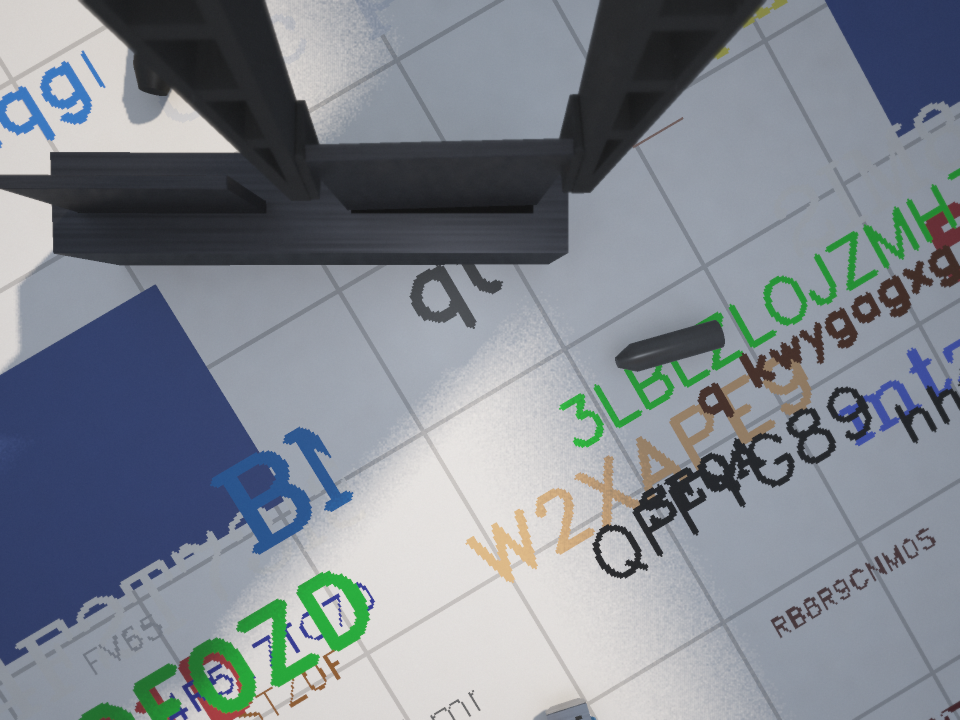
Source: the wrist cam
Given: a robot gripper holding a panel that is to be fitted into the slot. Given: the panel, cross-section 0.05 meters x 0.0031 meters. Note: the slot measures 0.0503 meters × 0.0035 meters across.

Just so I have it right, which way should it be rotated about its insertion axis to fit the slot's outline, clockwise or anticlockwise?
Clockwise
